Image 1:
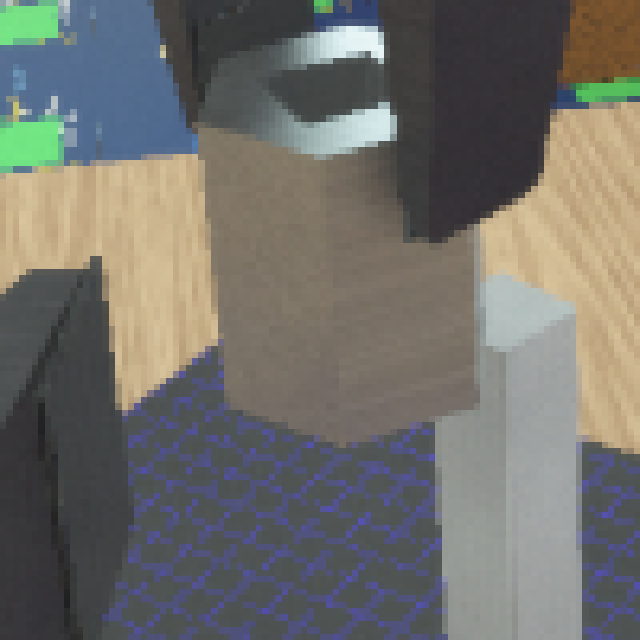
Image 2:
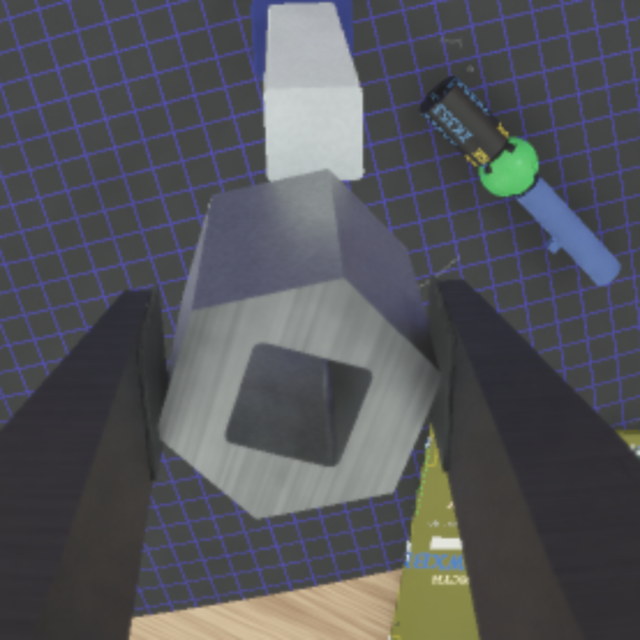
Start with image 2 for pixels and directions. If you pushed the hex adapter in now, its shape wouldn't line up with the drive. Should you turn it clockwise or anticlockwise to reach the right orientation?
Turn it anticlockwise.
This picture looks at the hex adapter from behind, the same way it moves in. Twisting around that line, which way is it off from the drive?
Clockwise.
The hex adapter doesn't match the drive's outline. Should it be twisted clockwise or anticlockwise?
anticlockwise
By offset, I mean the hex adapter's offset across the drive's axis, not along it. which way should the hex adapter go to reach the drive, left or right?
right
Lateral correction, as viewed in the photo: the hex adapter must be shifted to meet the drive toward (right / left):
Right
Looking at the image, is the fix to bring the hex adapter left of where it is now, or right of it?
The fix is to bring it right.
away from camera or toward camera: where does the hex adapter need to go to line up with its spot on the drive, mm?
toward camera, 19 mm
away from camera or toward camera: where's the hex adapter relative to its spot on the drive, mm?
away from camera, 19 mm
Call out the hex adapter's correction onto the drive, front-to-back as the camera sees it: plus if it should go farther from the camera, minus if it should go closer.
-19 mm
